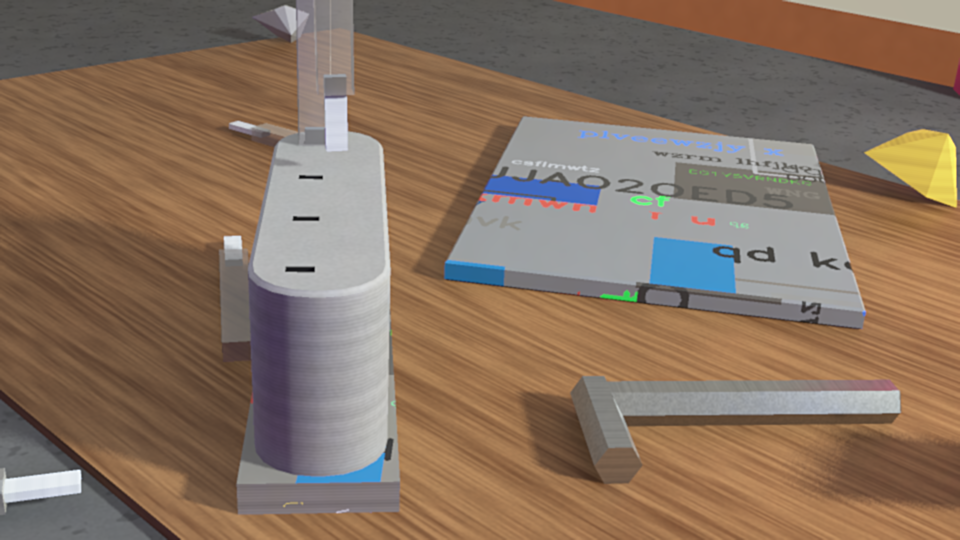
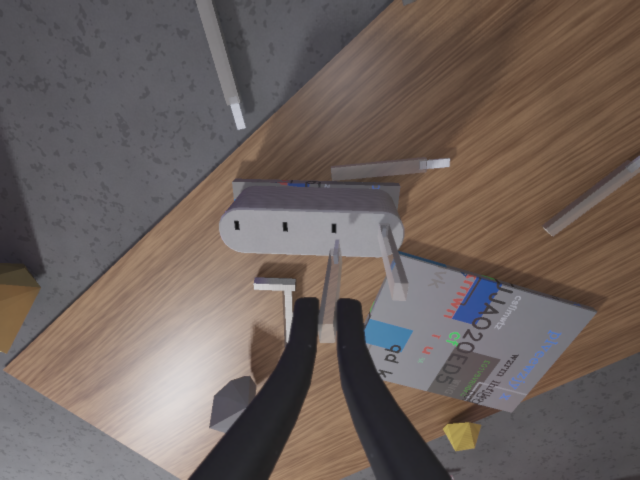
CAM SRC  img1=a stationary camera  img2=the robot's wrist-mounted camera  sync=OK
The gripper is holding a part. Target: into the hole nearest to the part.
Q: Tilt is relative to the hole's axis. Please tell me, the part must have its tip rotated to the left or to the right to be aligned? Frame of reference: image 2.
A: To the left.
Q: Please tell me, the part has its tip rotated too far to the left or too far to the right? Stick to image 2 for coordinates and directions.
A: Too far to the right.
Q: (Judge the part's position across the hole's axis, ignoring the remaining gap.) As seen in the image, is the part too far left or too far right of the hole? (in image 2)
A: Too far right
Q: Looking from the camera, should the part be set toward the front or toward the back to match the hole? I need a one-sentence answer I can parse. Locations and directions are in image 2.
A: It should be set toward the front.
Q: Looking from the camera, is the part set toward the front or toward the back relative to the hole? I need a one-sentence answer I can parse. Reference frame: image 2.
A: It is set toward the back.
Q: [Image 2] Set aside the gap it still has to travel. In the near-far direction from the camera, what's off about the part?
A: It's too far from the camera.
